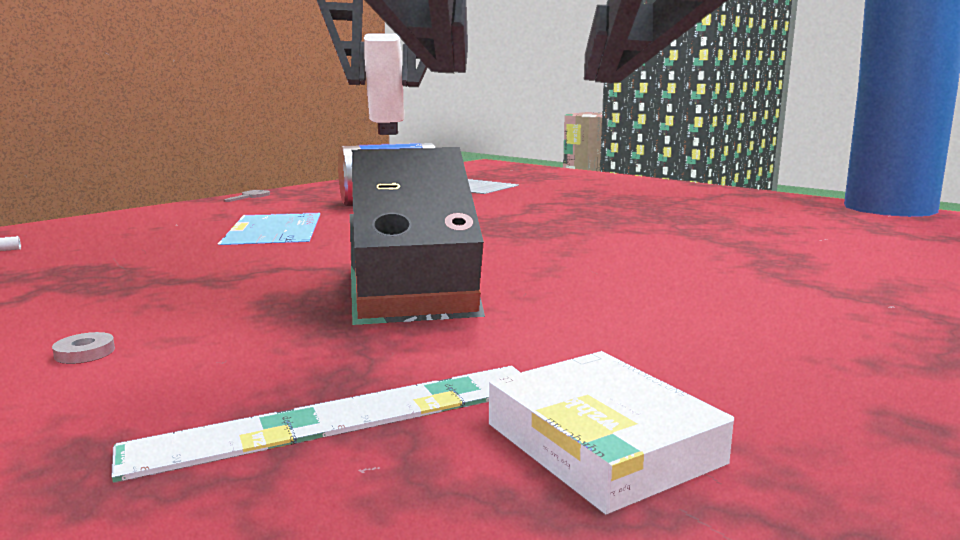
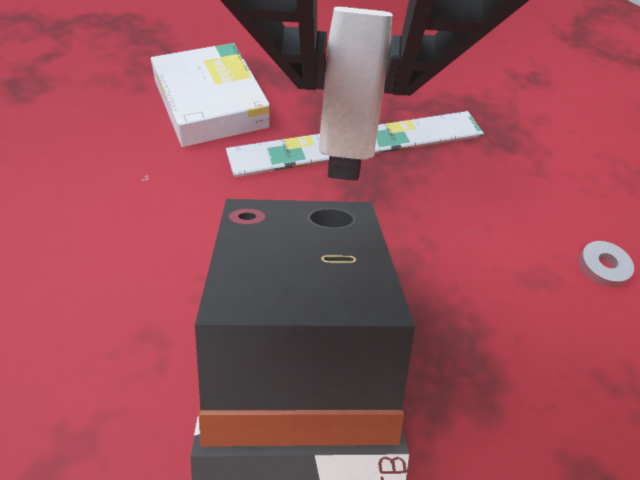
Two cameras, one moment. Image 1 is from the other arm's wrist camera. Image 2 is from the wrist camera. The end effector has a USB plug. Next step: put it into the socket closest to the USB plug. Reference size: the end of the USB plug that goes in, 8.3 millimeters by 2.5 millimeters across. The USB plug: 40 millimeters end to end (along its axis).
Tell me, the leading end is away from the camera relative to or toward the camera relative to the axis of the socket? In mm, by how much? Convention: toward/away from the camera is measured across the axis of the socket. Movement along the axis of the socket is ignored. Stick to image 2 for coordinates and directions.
1.5 mm toward
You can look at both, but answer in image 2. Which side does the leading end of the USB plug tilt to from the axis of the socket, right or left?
left
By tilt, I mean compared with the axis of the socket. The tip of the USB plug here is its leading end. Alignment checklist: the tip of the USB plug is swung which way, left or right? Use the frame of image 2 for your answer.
left
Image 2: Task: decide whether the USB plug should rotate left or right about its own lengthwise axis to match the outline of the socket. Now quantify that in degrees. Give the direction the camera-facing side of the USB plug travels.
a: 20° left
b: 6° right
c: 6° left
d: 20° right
b
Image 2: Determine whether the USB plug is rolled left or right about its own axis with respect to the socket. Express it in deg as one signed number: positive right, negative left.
-6
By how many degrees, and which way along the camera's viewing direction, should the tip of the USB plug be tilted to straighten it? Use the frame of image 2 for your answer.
3° toward the camera
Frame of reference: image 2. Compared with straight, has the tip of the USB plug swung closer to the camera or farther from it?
farther
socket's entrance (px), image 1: (388, 186)
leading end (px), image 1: (388, 133)
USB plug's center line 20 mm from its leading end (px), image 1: (385, 87)
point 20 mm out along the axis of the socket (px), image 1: (387, 146)
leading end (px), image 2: (343, 177)
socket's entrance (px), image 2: (338, 259)
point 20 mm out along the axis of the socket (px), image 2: (343, 193)
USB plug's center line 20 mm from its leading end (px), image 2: (352, 101)
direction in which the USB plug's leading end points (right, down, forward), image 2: [-0.09, 0.86, 0.50]
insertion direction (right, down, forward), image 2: [-0.05, 0.89, 0.46]
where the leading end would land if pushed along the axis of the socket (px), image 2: (336, 261)
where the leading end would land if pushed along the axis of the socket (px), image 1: (389, 184)
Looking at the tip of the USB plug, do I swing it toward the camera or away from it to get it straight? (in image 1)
Away
